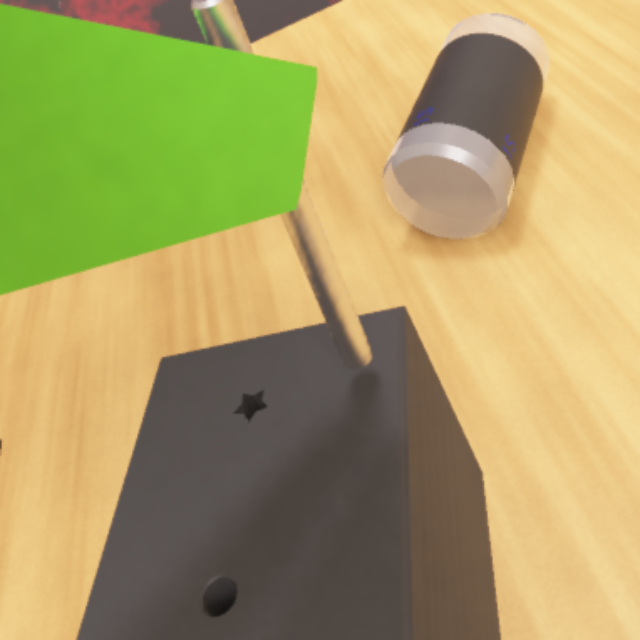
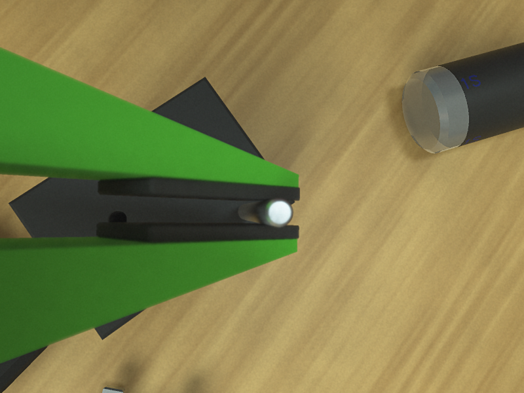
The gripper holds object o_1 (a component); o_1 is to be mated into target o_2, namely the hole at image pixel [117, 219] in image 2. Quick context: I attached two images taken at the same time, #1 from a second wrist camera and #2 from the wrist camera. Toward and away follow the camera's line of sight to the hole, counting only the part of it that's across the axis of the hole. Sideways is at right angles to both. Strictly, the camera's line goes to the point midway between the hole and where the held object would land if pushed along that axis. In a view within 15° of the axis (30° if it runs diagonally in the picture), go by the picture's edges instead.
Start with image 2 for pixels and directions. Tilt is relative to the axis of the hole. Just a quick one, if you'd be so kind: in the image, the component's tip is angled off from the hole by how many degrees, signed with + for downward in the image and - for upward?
-5.9°
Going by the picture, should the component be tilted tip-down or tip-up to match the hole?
tip-down
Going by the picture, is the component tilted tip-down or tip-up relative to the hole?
tip-up
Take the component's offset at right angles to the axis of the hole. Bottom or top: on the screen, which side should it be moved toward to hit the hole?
bottom
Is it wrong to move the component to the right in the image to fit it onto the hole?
Yes
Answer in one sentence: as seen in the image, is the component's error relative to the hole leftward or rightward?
Its error is rightward.
